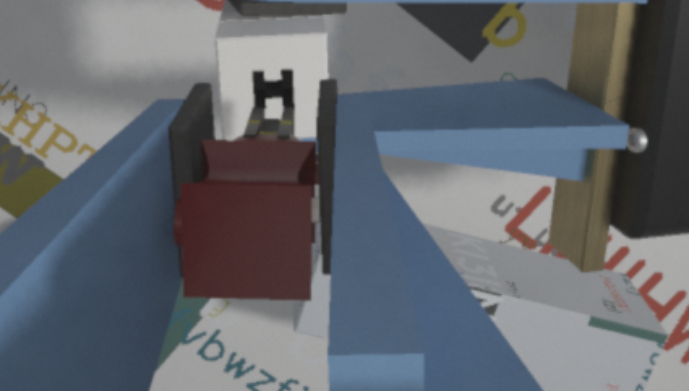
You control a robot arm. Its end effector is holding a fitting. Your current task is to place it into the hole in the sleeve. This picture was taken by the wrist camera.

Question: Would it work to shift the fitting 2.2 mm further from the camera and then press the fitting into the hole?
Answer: Not yet. That move goes the wrong way. Tilt the fitting's rear end 4.0° to the right and 3.2° further from the camera, pivoting on its leading end. Twist it 2.8° anticlockwise, as seen from its rear end. Move the fitting 2.2 mm nearer to the camera. Then slide it straight in.

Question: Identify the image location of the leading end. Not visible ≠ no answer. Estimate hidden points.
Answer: [273, 127]

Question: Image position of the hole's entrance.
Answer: [273, 89]

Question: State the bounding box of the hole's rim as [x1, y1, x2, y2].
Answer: [252, 69, 294, 109]

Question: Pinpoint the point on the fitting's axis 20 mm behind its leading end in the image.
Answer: [262, 175]

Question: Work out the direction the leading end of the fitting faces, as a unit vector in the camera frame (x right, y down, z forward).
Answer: [0.04, -0.22, 0.97]

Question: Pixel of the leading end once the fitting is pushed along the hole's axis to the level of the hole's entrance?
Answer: [274, 102]

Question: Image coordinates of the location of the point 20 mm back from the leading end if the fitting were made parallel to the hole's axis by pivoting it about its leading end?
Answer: [273, 184]
